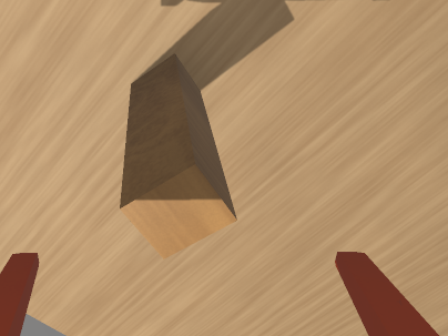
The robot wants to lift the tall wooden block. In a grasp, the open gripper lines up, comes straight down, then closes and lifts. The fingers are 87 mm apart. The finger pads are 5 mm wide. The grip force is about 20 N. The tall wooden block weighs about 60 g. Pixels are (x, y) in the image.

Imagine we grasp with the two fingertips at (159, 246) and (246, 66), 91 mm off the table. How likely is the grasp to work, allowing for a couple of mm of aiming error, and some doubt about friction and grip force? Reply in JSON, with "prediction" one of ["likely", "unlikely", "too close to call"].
{"prediction": "unlikely"}
